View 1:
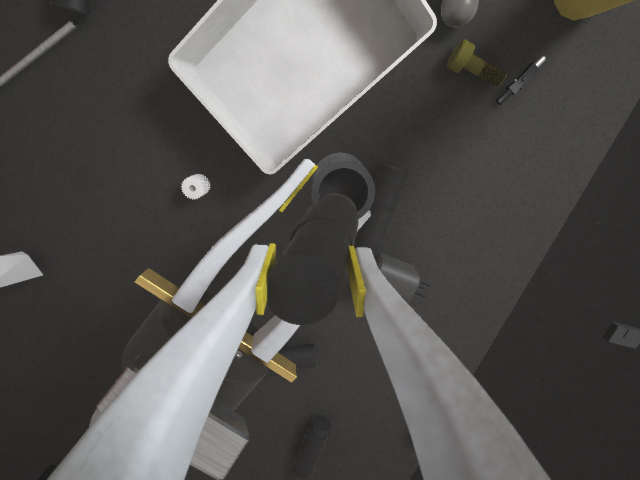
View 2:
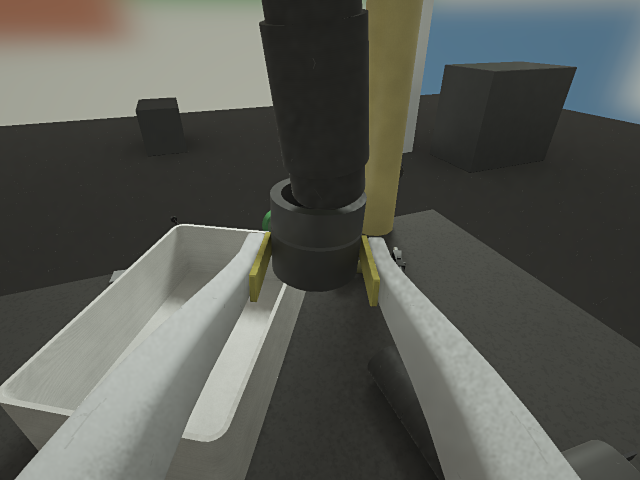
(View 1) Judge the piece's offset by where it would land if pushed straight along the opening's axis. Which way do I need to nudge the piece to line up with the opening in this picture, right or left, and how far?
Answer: Right, 6.8 mm
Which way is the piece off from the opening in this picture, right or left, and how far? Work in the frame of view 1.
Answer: Left, 6.8 mm
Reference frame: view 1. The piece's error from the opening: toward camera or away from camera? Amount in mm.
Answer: Away from camera, 9.0 mm.
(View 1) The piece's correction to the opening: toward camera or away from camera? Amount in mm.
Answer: Toward camera, 9.0 mm.
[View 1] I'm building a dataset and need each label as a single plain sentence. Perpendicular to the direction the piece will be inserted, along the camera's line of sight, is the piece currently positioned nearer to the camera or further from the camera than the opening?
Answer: It is positioned further from the camera.
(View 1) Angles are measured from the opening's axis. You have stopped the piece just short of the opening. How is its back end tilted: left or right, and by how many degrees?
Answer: Left, 10°
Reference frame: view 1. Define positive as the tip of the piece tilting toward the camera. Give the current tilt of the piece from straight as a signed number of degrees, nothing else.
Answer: -3
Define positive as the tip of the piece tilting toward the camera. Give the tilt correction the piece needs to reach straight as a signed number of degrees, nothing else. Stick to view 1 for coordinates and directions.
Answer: 3
